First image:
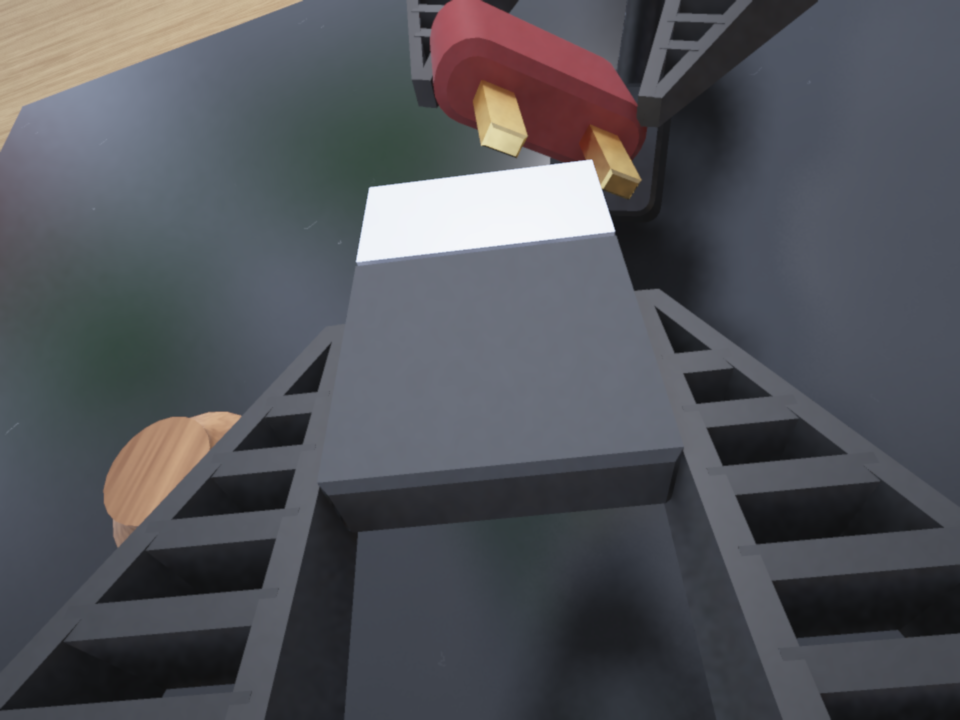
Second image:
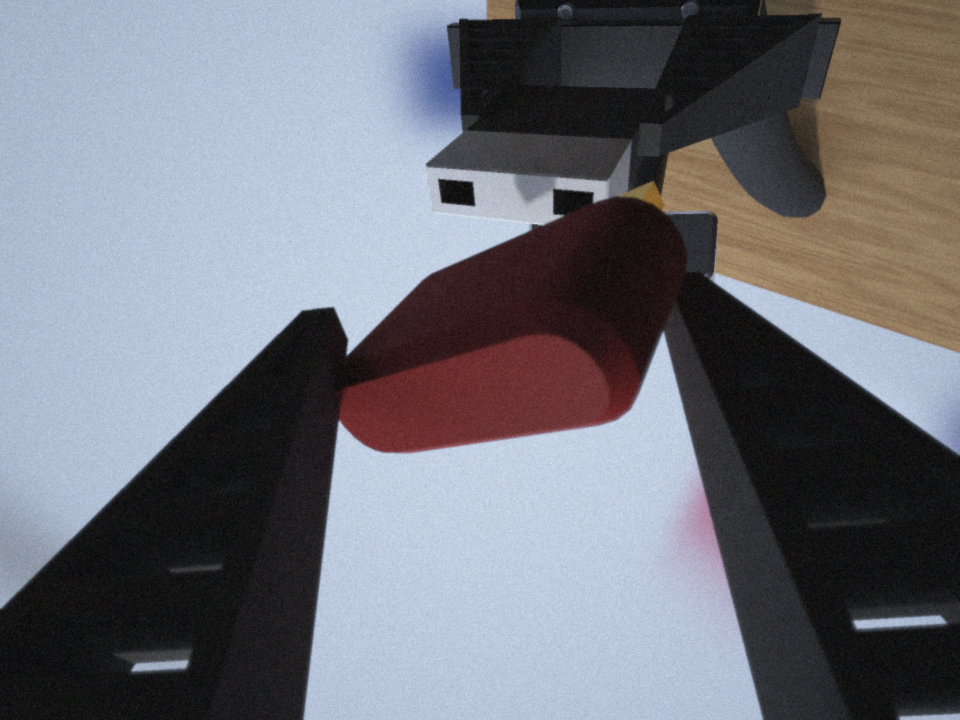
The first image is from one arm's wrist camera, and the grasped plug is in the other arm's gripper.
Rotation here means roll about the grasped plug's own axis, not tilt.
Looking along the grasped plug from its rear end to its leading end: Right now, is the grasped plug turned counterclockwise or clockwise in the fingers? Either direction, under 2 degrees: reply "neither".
Counterclockwise

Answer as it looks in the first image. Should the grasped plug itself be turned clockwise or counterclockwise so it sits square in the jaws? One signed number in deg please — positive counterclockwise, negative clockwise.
28

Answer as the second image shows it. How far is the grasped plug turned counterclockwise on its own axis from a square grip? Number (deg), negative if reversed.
28

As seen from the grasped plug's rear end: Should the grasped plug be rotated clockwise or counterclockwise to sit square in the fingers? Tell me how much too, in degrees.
28 degrees clockwise
